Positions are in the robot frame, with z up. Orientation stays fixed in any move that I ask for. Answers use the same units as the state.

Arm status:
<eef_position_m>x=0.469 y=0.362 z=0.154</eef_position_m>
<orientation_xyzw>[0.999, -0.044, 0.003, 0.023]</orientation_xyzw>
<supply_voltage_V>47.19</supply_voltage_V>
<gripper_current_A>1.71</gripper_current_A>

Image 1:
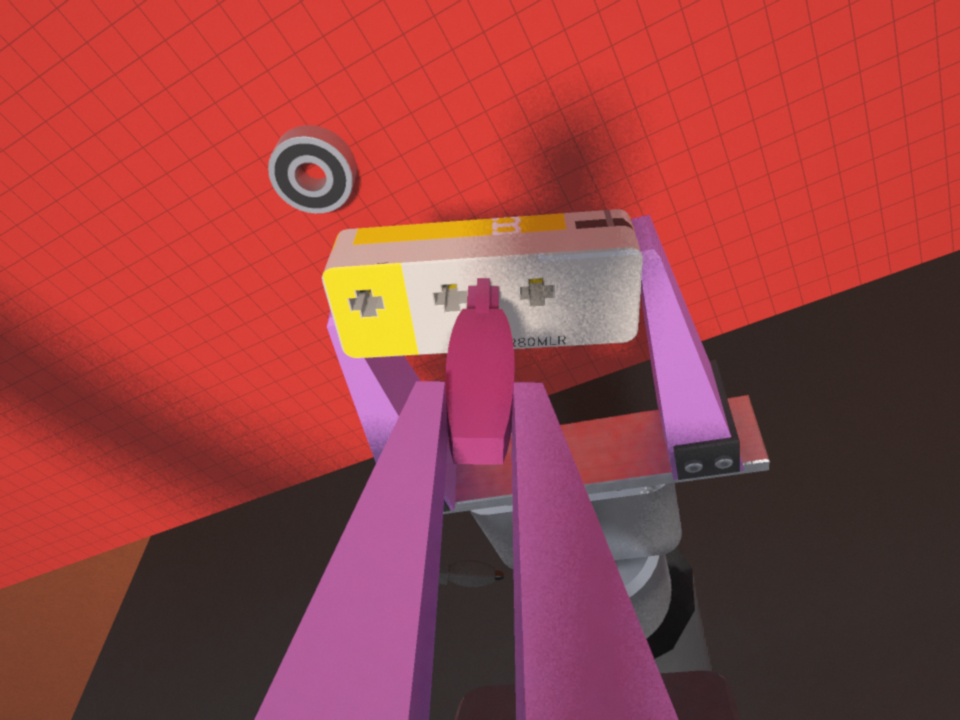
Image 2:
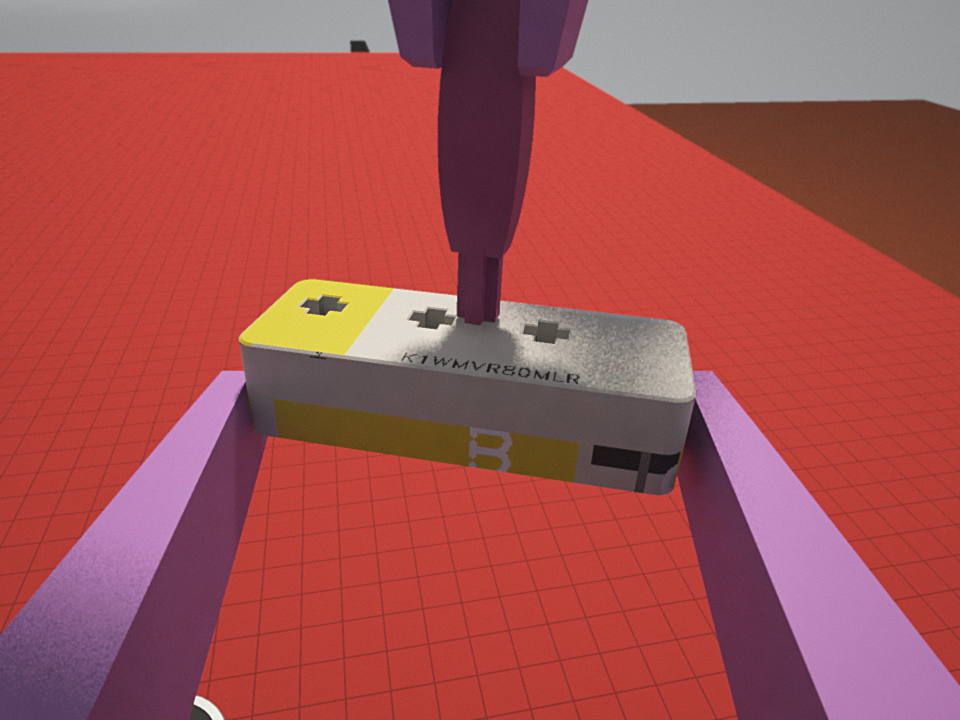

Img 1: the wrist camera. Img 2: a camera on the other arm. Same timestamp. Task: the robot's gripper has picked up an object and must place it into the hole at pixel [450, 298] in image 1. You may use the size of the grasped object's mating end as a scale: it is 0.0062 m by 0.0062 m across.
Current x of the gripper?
0.469
